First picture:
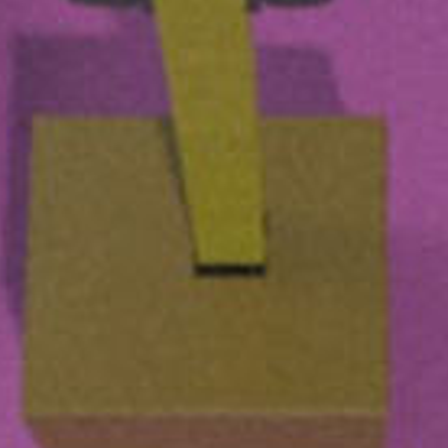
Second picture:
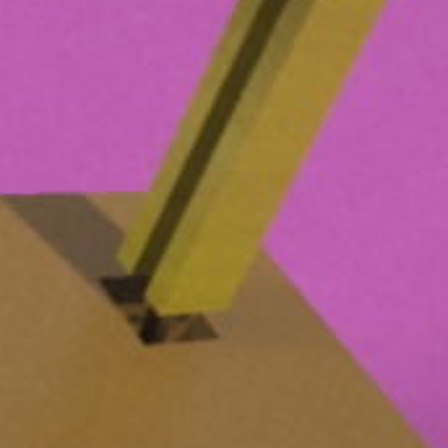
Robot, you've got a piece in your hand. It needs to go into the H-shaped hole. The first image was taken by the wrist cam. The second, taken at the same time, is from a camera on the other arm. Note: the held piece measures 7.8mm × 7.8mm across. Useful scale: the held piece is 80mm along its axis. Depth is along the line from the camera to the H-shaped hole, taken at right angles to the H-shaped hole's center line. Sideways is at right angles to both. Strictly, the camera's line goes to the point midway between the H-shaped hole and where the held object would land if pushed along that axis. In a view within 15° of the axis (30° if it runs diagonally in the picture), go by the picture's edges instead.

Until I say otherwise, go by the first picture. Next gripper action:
It's lined up and straight, so push it straight in.
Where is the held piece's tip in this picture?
(232, 232)
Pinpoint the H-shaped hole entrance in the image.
(230, 243)
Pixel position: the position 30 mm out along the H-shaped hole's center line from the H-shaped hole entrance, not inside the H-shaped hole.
(216, 135)
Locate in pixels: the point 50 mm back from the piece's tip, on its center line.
(207, 25)
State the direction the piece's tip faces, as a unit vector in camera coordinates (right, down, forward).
[0.00, 0.25, 0.97]
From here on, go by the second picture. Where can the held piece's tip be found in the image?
(171, 283)
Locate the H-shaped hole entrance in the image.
(158, 308)
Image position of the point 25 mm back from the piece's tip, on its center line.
(282, 57)
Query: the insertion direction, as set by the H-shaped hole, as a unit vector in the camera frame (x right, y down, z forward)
[-0.34, 0.85, 0.41]
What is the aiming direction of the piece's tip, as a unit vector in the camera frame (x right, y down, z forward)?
[-0.34, 0.85, 0.41]
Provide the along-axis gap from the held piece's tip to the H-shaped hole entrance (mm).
3 mm
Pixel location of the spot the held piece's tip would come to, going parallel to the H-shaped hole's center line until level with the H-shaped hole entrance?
(160, 305)
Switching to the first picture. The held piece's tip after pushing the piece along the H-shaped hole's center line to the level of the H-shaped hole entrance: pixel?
(233, 241)
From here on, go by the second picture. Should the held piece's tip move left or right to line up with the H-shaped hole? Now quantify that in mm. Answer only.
0 mm
